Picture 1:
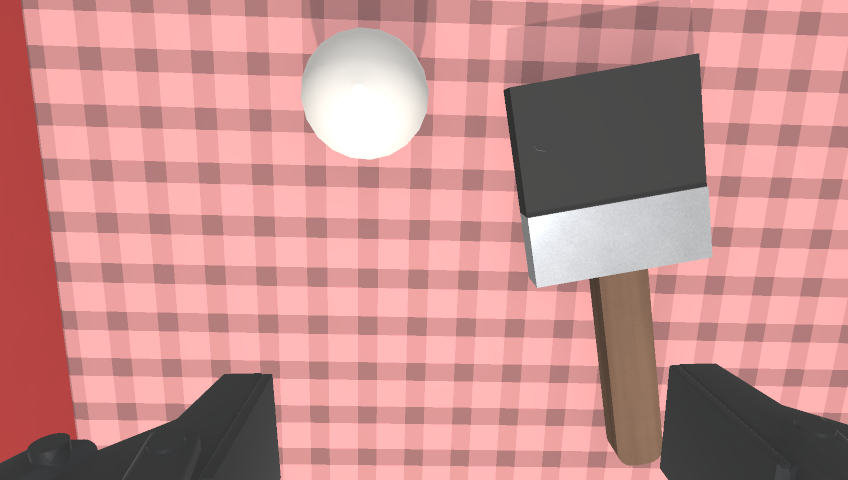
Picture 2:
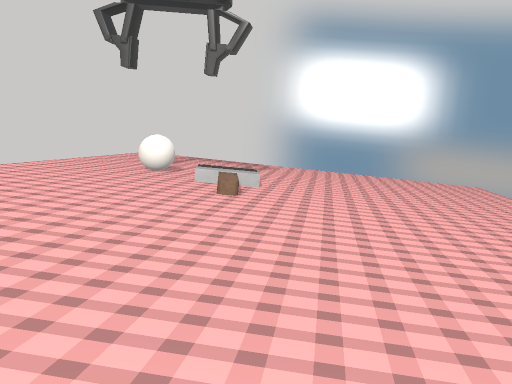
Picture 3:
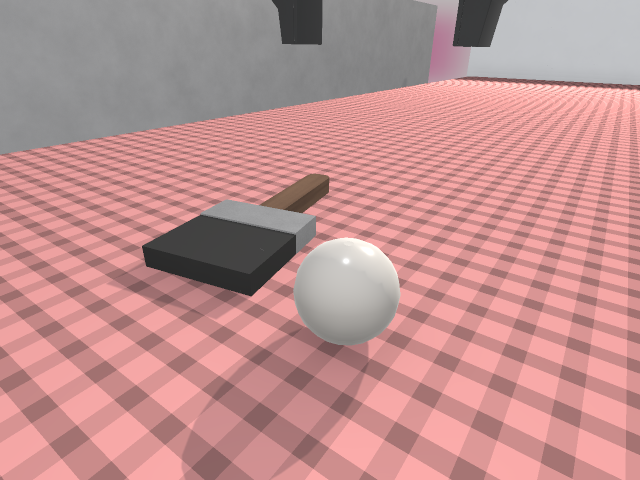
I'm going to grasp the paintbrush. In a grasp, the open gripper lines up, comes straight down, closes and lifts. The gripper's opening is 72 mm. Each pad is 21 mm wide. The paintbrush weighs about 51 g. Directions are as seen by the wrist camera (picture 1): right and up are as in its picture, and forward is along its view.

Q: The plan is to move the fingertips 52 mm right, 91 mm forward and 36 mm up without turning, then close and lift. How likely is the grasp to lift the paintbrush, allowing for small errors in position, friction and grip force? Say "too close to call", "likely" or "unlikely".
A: unlikely

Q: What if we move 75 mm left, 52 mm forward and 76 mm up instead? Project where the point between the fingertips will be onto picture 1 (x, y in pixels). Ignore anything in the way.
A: (194, 92)

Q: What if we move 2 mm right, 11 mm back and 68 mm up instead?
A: (488, 31)

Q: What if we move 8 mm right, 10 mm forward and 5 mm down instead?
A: (504, 429)

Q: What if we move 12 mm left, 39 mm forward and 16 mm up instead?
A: (410, 308)
